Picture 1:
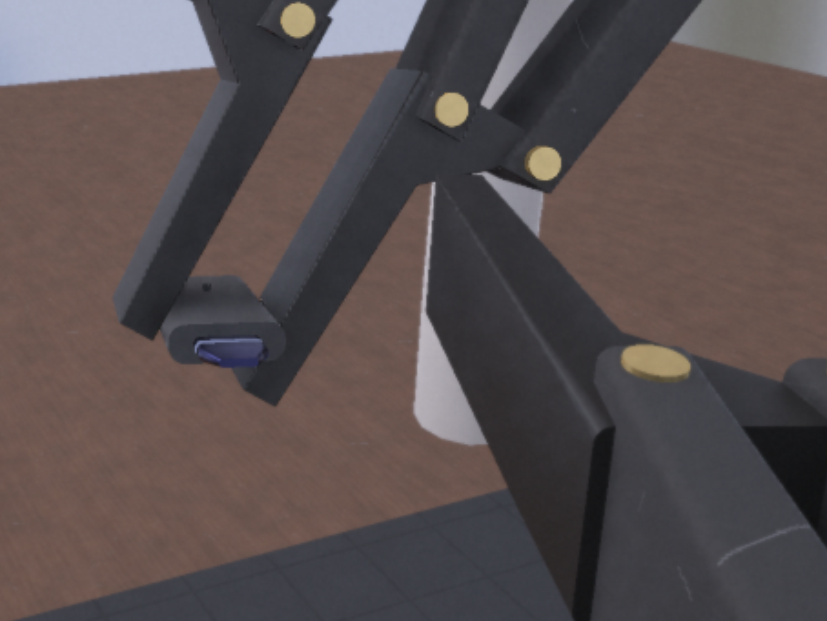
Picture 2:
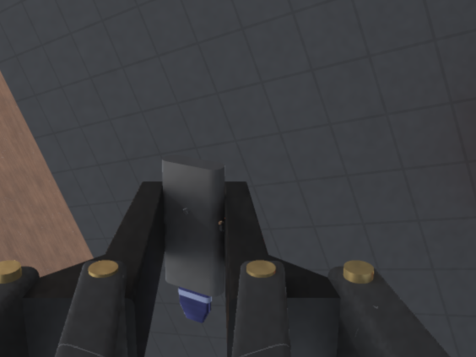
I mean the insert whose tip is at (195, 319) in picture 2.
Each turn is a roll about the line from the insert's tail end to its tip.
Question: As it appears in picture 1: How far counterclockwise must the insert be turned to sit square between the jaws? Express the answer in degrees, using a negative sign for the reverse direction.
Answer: -30
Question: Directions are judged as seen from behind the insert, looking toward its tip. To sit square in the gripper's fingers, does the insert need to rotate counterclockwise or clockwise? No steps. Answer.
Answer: Counterclockwise
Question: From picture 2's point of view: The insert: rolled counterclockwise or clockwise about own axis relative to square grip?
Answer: Clockwise
